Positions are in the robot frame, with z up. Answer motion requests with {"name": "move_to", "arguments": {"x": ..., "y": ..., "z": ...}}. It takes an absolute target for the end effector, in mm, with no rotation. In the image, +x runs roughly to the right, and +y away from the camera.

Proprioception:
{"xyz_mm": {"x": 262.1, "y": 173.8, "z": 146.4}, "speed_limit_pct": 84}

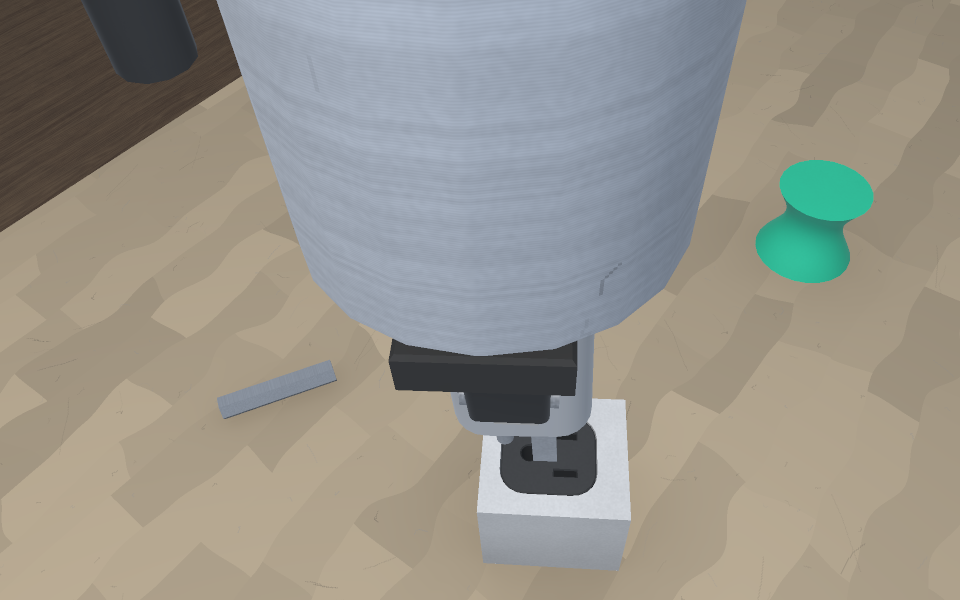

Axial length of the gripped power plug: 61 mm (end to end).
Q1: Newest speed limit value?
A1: 84%
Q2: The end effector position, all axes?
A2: {"x": 262.1, "y": 173.8, "z": 146.4}
